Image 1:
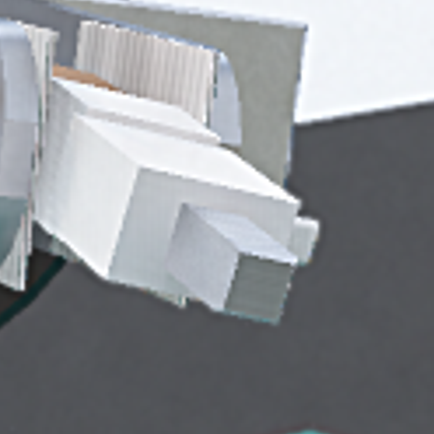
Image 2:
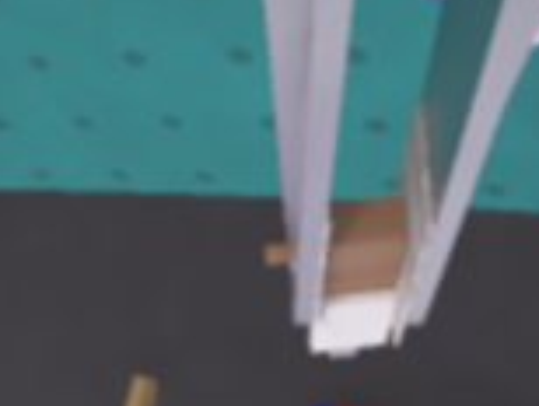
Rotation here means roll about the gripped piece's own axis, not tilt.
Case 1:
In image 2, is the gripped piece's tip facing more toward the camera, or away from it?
Away

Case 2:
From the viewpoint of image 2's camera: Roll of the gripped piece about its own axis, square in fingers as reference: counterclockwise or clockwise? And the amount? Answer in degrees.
Counterclockwise, 6.8°

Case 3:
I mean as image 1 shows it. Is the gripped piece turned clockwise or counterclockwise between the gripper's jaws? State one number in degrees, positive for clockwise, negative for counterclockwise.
6.8

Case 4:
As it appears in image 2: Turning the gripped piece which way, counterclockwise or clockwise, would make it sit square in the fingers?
Clockwise
